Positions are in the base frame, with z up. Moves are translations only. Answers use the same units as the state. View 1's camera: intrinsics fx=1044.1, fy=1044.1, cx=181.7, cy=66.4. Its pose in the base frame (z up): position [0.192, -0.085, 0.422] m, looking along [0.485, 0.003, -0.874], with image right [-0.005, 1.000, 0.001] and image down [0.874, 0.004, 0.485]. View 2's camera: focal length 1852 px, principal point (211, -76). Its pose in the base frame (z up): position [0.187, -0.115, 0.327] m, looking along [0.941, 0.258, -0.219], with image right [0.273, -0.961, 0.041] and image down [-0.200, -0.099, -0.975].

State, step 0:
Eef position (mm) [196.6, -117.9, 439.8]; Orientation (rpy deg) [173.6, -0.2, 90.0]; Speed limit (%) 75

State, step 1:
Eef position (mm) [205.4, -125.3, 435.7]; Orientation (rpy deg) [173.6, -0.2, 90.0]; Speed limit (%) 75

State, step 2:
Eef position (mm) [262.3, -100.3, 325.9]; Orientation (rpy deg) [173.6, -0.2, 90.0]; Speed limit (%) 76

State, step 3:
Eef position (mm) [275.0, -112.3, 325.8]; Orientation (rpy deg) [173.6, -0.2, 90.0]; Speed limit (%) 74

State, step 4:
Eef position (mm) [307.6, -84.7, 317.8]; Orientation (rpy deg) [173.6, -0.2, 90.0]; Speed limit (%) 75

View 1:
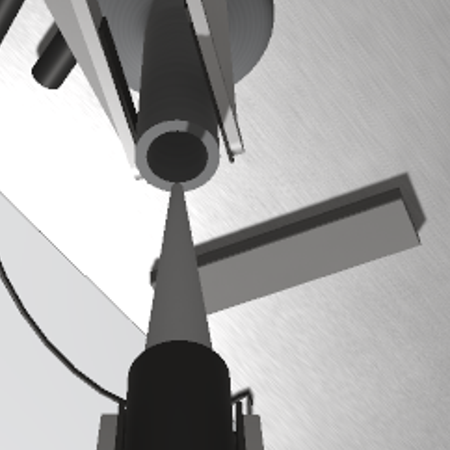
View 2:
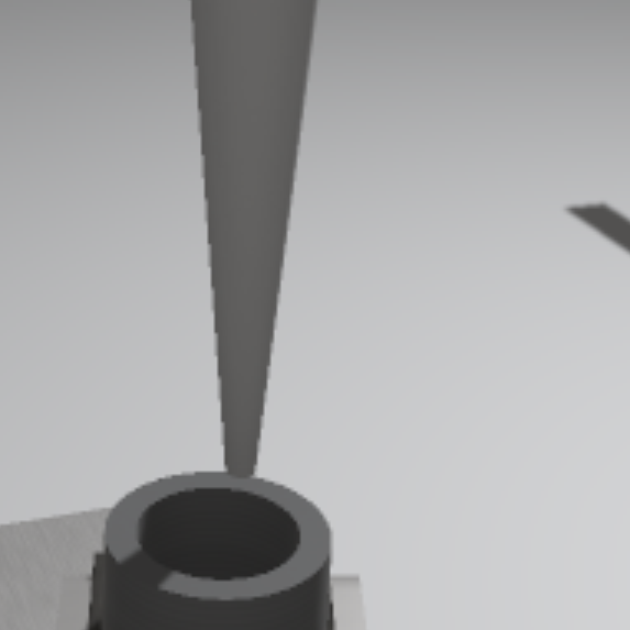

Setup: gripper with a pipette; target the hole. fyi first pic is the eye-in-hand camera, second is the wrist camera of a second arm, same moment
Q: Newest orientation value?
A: [173.6, -0.2, 90.0]
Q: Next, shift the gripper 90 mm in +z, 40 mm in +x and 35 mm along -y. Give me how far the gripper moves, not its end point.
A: [40.0, -35.0, 90.0]
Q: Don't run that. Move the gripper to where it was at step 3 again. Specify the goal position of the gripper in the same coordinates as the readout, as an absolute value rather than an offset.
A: [275.0, -112.3, 325.8]
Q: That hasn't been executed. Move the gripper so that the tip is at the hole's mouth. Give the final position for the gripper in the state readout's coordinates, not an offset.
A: [301.7, -84.7, 316.0]
